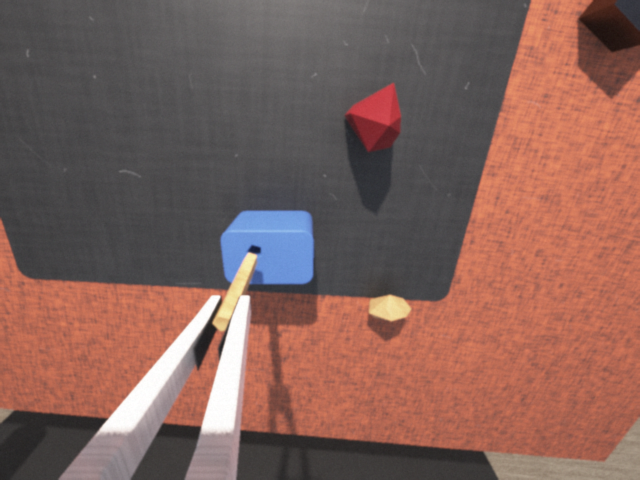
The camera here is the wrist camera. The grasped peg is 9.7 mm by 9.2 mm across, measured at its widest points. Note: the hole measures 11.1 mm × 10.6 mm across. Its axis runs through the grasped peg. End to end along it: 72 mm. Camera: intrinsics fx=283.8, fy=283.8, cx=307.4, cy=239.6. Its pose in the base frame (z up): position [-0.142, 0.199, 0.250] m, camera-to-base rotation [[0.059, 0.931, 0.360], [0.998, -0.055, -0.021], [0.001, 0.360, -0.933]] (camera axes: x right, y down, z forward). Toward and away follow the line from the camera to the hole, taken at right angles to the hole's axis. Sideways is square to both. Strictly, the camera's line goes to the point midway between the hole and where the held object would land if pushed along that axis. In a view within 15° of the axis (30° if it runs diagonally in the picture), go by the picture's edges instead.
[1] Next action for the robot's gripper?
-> It's lined up and straight, so guide it straight in.
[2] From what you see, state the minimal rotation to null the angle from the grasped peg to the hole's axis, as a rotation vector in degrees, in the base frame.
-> [0, 0, 0]
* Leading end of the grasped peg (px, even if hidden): (251, 258)
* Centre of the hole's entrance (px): (254, 251)
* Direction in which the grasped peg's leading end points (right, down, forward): [0.00, -0.36, 0.93]
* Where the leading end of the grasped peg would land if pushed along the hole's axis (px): (254, 251)
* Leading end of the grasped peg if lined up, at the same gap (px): (251, 259)
